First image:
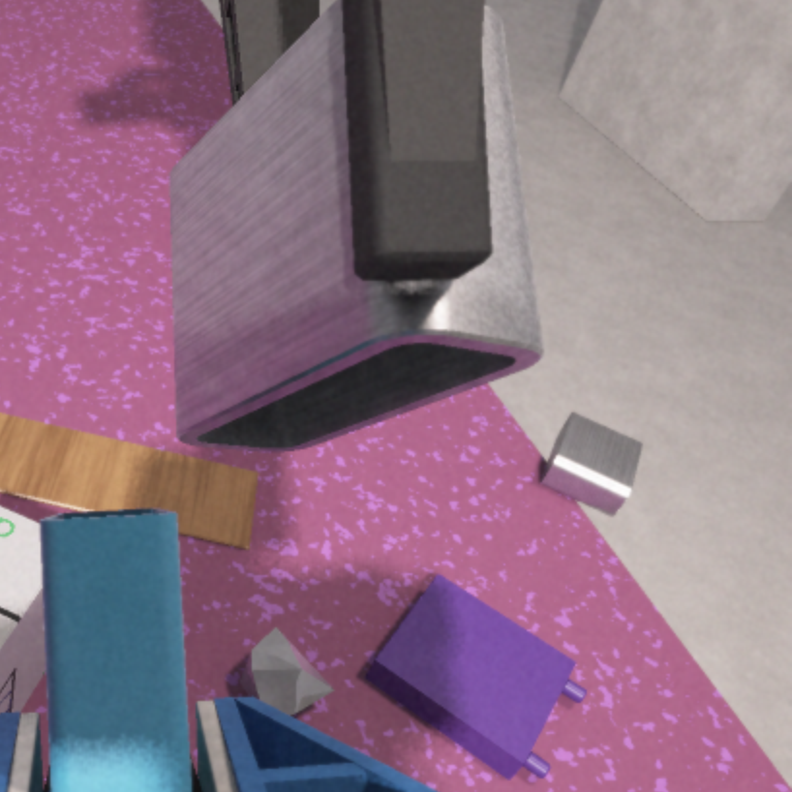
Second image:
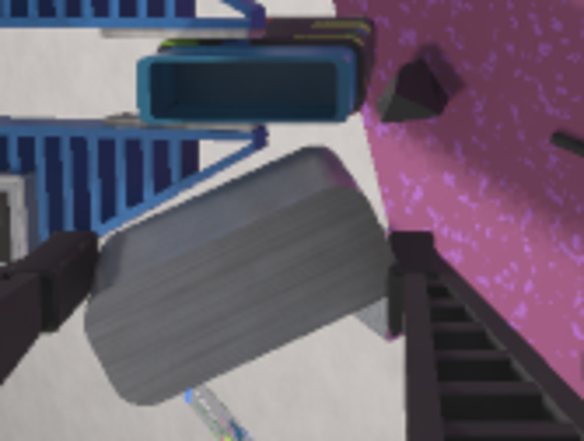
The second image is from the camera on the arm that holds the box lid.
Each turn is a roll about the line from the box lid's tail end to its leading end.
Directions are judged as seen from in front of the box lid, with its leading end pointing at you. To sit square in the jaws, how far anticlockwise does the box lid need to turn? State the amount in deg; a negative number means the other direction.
23.1
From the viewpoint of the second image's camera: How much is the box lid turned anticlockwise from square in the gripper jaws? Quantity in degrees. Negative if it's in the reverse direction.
23.1
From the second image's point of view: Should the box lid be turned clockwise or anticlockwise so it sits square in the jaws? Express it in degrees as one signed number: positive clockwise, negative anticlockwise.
23.1
